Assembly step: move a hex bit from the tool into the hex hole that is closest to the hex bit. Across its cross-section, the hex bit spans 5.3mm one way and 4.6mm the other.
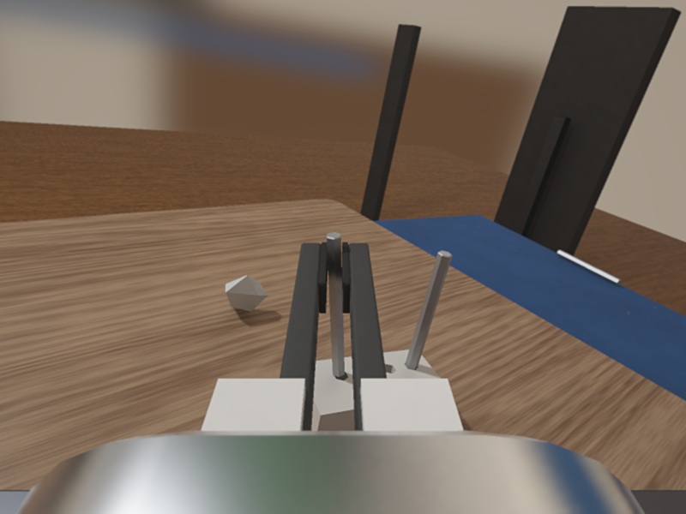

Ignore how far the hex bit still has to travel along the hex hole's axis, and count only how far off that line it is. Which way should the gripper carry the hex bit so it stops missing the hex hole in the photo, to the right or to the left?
It should carry it to the right.
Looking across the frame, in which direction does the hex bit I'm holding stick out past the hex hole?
To the left.
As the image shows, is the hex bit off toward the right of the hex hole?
No
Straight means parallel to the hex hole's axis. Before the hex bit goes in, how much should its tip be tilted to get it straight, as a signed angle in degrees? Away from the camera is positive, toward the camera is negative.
-4°
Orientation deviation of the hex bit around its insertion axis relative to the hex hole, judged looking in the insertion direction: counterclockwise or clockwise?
clockwise
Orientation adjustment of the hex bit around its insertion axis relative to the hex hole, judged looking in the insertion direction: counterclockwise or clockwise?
counterclockwise
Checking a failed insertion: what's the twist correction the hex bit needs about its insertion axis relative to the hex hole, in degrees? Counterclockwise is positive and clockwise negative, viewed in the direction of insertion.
21°
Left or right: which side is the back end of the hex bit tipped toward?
Left
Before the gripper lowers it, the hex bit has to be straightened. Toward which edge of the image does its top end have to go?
Right
